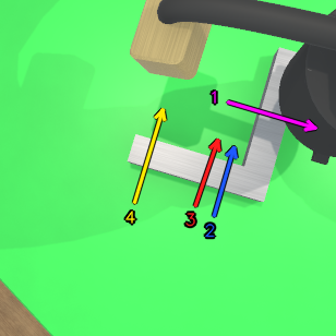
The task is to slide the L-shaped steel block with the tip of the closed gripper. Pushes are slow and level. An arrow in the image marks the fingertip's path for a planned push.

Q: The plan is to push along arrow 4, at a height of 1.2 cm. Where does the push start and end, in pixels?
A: From (134, 202) to (162, 110)

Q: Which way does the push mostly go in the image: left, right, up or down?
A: up

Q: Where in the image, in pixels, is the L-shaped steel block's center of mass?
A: (233, 142)

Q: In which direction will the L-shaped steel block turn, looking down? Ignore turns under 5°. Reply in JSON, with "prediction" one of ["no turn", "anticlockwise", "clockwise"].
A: {"prediction": "clockwise"}
